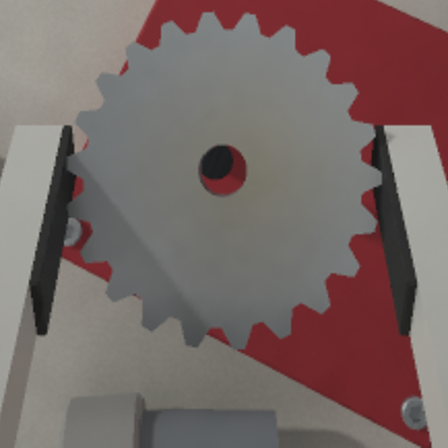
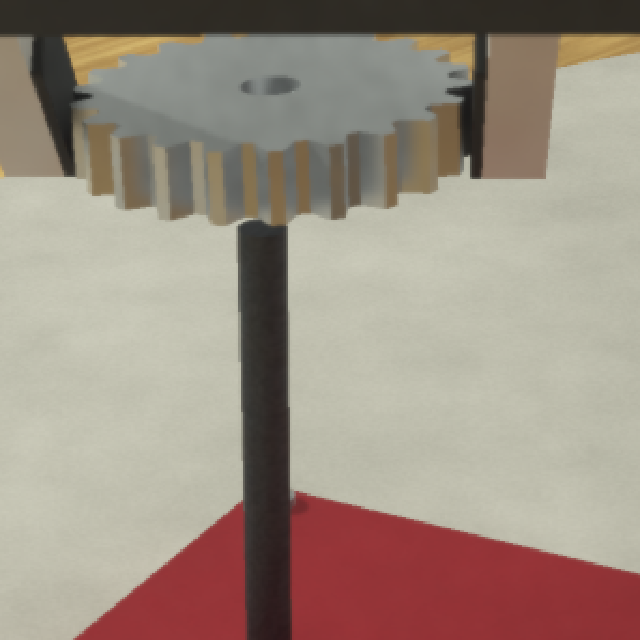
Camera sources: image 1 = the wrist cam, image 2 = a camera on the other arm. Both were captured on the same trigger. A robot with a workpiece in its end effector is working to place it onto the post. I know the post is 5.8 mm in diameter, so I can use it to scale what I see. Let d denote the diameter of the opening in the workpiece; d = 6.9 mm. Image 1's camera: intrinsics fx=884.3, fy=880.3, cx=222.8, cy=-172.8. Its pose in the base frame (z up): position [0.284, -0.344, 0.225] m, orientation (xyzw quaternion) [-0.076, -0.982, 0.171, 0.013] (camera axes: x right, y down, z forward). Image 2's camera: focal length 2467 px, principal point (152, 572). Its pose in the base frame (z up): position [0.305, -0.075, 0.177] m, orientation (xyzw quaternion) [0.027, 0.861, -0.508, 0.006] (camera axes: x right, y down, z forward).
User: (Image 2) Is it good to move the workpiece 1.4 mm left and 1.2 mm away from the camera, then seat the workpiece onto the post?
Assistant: Yes. It's already straight, so go ahead.
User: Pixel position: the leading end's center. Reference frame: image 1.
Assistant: (224, 169)
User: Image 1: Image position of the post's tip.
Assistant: (215, 160)
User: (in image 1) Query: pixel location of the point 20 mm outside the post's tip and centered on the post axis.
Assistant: (213, 163)
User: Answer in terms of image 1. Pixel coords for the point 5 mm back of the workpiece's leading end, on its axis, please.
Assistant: (223, 170)
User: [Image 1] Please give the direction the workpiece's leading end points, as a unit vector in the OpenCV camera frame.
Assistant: [0.03, 0.35, 0.94]
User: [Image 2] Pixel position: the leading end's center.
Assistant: (273, 155)
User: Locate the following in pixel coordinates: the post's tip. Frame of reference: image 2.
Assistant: (262, 227)
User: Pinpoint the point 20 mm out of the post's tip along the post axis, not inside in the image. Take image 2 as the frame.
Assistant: (259, 57)
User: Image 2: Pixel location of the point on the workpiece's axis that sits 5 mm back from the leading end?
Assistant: (271, 112)
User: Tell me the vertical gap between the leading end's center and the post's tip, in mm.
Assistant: 9.0
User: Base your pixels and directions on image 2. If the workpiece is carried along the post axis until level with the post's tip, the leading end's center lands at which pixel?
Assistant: (274, 231)
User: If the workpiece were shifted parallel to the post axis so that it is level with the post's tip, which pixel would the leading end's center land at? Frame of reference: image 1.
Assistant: (224, 167)
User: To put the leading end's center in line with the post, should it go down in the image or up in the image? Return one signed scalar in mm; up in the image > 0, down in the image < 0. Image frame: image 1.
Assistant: 1.1
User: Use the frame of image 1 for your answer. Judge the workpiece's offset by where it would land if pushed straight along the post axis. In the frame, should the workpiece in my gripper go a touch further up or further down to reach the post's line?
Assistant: up
